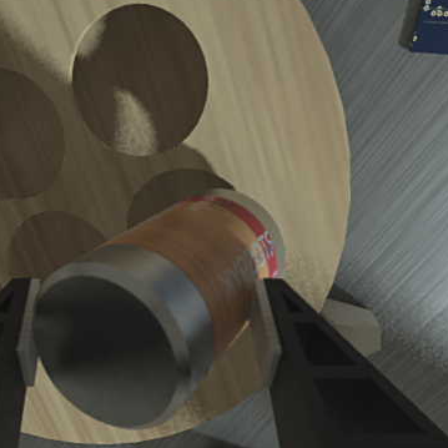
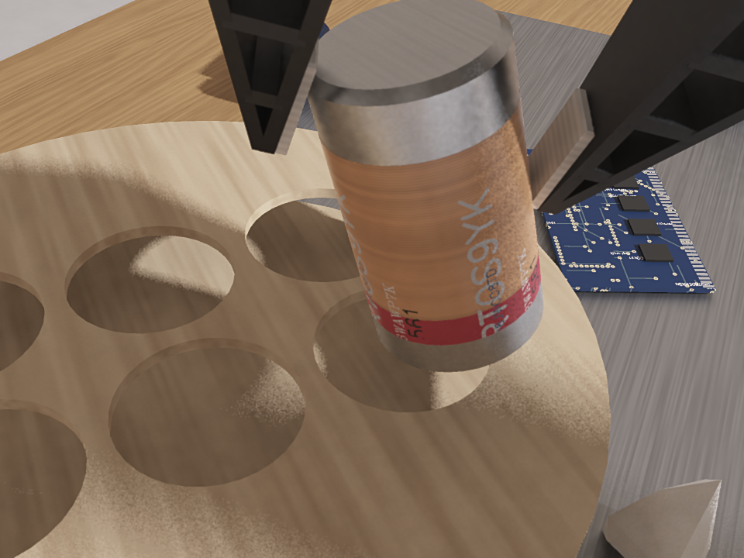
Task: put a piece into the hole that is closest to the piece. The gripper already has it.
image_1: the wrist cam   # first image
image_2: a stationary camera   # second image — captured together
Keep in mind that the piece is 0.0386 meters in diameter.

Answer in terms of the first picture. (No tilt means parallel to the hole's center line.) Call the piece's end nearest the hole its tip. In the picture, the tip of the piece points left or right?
right
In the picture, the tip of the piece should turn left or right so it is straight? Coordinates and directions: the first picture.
left
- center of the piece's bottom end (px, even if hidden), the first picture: (223, 250)
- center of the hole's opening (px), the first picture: (187, 233)
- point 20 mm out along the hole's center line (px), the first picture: (175, 257)
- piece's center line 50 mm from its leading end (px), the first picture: (144, 317)
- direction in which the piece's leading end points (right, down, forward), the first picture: [0.49, -0.38, 0.78]
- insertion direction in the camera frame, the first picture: [0.25, -0.44, 0.86]
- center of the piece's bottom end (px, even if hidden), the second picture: (459, 315)
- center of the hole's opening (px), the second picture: (402, 344)
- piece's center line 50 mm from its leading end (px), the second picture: (421, 130)
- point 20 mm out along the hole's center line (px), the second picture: (408, 280)
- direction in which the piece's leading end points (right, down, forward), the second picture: [0.21, 0.74, 0.64]
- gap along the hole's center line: 9.6 mm
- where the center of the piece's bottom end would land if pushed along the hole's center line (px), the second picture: (455, 345)
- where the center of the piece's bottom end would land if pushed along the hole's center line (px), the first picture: (226, 239)
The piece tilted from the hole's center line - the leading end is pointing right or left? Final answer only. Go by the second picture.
right
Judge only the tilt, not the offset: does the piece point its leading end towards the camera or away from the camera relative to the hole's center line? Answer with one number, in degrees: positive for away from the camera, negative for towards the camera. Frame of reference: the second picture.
2
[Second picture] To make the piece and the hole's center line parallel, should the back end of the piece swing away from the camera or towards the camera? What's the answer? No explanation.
away
